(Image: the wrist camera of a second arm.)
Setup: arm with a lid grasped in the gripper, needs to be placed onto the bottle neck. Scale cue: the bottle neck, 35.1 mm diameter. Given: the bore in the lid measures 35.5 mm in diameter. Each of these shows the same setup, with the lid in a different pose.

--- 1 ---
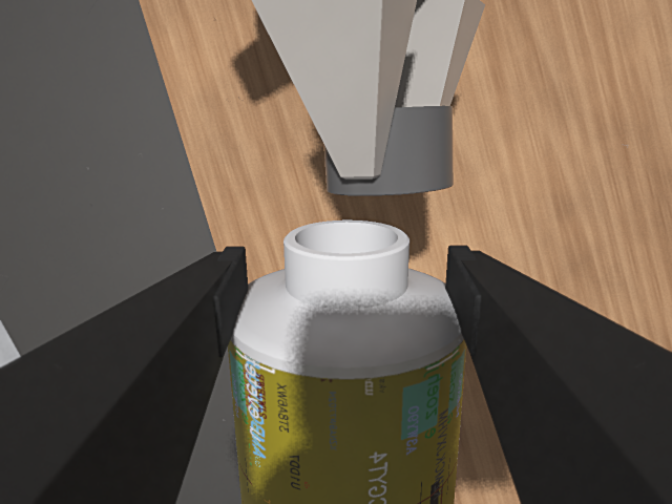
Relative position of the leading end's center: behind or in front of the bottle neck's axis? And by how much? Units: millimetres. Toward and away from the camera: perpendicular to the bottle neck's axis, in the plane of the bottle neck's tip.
24.7 mm behind
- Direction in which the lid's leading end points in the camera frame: [0.06, 0.97, 0.22]
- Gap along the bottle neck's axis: 8.5 mm

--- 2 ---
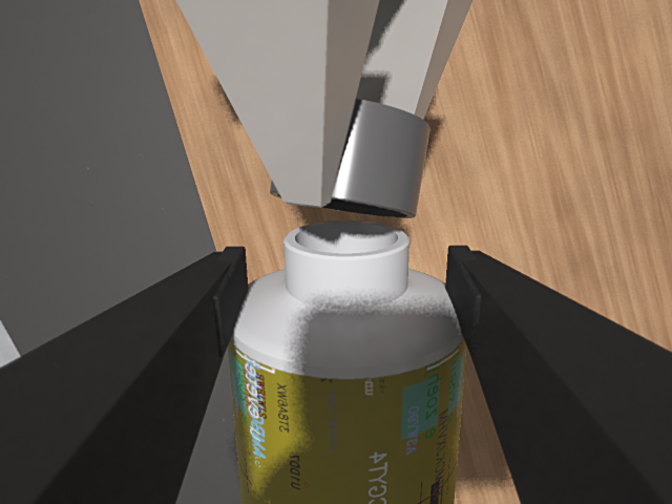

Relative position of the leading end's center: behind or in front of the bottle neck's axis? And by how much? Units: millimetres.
2.0 mm in front
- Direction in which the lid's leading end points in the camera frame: [-0.16, 0.99, 0.01]
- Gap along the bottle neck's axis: 9.2 mm

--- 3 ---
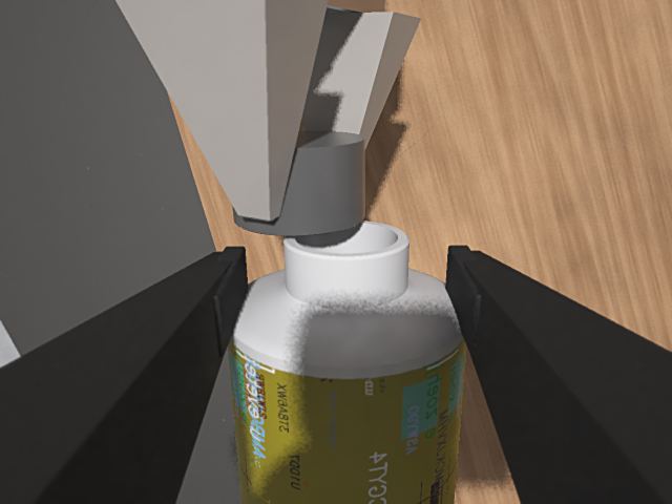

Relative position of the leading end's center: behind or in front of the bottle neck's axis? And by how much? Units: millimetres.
15.7 mm behind
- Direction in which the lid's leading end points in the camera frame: [0.01, 0.94, 0.33]
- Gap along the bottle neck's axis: 1.6 mm

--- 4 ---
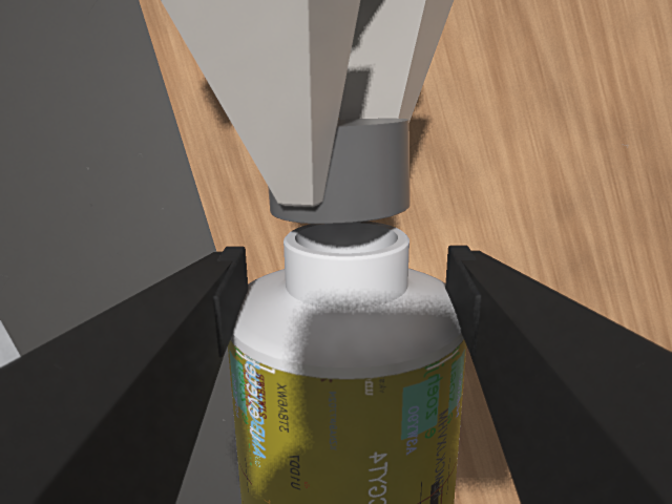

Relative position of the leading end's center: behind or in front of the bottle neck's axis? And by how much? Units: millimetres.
5.9 mm behind
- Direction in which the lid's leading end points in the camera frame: [0.05, 0.96, 0.29]
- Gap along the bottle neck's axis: 6.8 mm

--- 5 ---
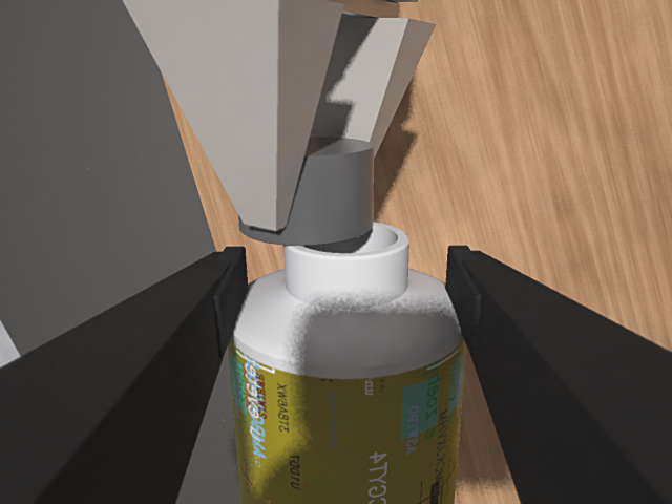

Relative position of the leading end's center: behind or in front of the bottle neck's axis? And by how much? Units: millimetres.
11.6 mm behind
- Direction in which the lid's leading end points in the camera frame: [0.01, 0.94, 0.33]
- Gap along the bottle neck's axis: 0.1 mm

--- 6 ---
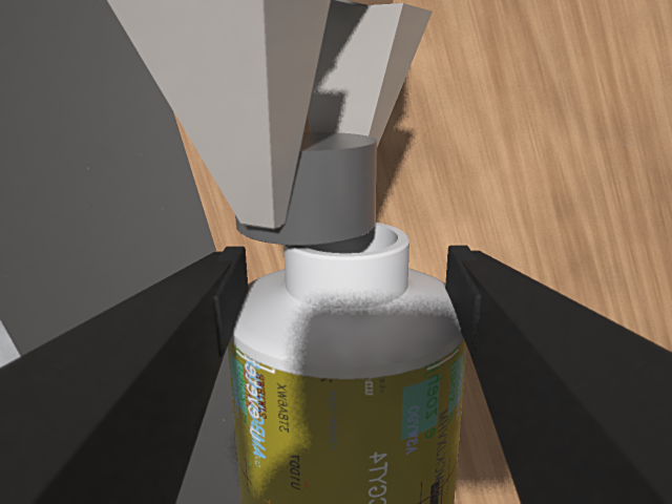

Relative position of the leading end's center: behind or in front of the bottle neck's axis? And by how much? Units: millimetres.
5.5 mm behind
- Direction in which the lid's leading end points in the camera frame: [0.01, 0.94, 0.33]
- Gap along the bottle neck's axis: 2.3 mm

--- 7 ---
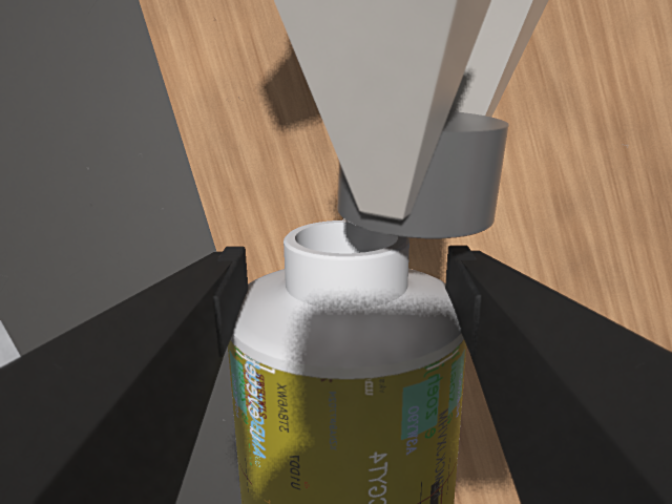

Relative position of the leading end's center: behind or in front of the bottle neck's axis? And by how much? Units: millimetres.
8.2 mm in front
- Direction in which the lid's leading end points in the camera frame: [-0.04, 0.93, 0.37]
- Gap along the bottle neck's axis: 9.3 mm
